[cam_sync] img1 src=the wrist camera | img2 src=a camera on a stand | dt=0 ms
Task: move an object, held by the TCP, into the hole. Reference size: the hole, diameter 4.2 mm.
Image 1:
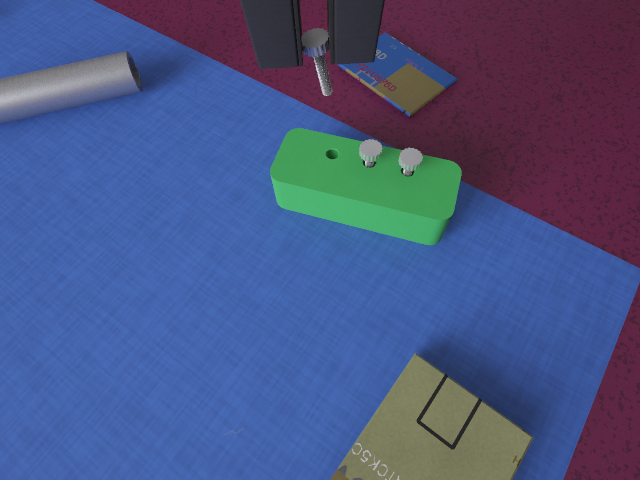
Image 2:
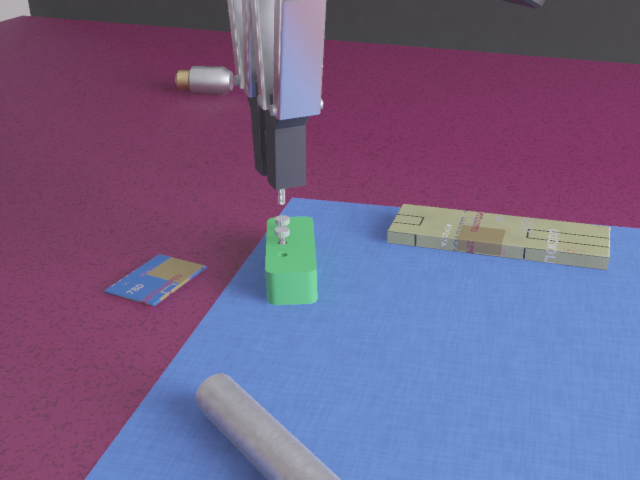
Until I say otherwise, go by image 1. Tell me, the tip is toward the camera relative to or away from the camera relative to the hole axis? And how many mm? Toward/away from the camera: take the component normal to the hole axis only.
toward, 0.4 mm

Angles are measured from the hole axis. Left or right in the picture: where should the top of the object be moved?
Right

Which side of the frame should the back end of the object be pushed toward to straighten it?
Right
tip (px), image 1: (327,92)
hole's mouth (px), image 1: (332,153)
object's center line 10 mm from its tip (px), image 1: (320,63)
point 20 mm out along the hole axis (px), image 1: (331,109)
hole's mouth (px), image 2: (282,254)
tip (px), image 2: (281,203)
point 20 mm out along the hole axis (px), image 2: (280,216)
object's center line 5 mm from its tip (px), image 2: (281,193)
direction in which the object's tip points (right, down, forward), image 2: [-0.04, 0.82, 0.57]
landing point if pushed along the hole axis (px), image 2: (283,255)
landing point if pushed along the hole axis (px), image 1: (329,154)

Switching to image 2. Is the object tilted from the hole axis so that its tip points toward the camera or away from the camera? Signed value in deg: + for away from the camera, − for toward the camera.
8.6

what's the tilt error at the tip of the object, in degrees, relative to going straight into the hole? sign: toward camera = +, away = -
-8.6°
